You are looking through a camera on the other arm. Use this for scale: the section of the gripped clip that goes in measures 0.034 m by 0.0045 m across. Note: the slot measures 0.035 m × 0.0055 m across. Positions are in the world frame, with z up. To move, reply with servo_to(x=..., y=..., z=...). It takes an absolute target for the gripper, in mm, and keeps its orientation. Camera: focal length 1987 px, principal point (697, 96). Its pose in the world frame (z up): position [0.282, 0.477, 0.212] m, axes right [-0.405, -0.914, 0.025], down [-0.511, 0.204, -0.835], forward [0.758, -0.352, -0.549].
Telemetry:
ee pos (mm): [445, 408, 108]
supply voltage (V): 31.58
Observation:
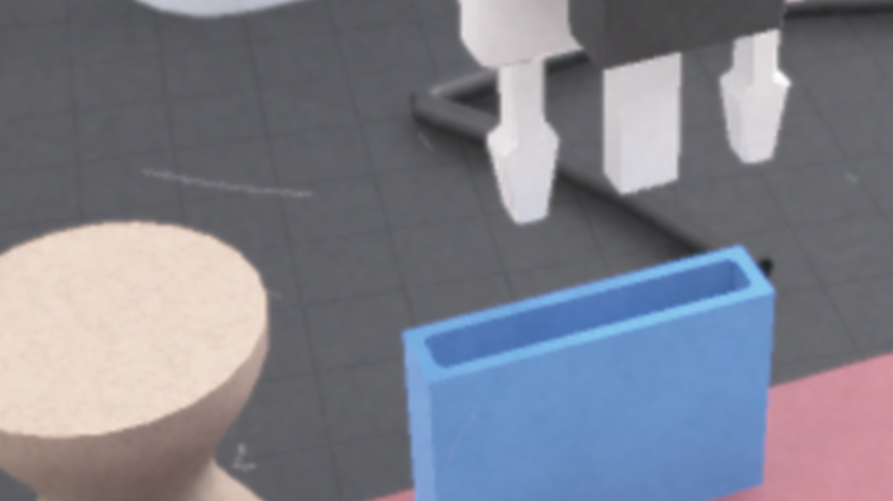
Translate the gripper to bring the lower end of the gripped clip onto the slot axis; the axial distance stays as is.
servo_to(x=431, y=419, z=108)

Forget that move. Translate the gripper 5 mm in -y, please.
servo_to(x=445, y=403, z=108)
